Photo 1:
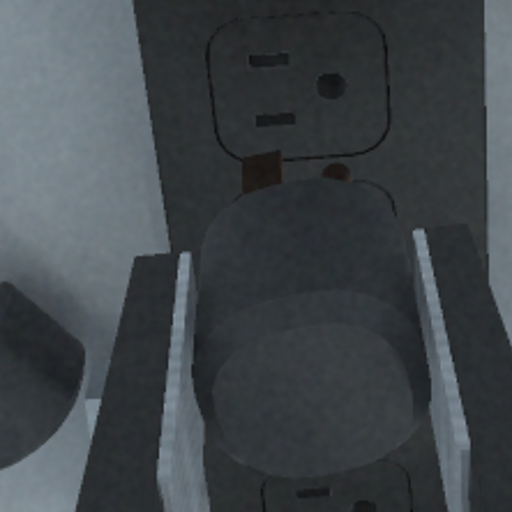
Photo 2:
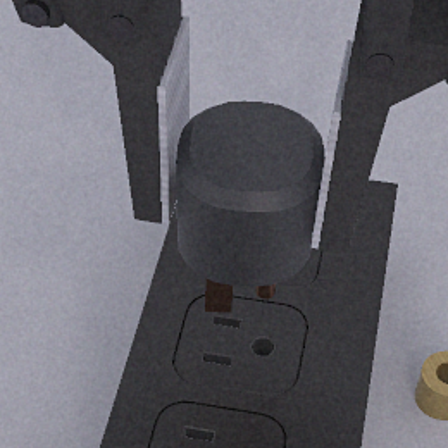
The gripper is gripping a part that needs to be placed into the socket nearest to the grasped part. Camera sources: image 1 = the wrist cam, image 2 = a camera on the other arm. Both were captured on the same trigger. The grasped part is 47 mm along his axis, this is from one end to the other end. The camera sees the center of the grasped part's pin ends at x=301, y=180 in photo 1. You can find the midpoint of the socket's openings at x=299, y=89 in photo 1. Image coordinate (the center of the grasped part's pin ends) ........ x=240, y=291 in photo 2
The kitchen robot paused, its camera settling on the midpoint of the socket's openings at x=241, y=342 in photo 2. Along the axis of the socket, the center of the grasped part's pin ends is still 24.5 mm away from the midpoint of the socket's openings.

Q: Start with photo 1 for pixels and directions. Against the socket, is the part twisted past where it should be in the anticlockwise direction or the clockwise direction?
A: anticlockwise
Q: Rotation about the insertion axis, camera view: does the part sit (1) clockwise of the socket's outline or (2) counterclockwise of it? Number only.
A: 2
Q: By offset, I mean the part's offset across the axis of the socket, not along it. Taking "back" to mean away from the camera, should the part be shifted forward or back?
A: forward
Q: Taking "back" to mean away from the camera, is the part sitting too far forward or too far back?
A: too far back
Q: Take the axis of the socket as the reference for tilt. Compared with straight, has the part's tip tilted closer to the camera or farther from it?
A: Closer to the camera.
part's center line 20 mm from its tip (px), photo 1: x=306, y=261
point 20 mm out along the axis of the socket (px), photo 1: x=299, y=149
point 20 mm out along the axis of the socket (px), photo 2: x=242, y=293
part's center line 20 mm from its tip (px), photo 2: x=244, y=235
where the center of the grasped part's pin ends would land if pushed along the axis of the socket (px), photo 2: x=238, y=352
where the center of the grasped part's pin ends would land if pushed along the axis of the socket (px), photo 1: x=301, y=104
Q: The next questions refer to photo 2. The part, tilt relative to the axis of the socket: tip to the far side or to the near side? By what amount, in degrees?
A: far side, 2°
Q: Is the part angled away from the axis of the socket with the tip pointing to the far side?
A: yes
